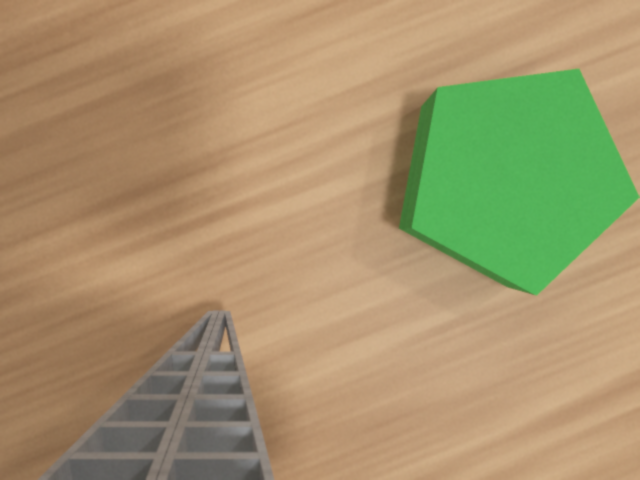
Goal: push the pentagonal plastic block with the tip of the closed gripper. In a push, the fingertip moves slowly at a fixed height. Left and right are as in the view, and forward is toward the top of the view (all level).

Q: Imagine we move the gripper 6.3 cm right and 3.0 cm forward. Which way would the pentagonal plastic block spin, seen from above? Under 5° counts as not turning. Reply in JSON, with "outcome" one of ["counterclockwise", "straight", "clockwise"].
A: {"outcome": "straight"}

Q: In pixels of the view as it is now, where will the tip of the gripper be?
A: (443, 209)

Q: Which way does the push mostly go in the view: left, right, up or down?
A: right

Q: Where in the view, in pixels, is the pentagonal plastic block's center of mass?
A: (506, 179)

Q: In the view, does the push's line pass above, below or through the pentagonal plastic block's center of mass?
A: Through it
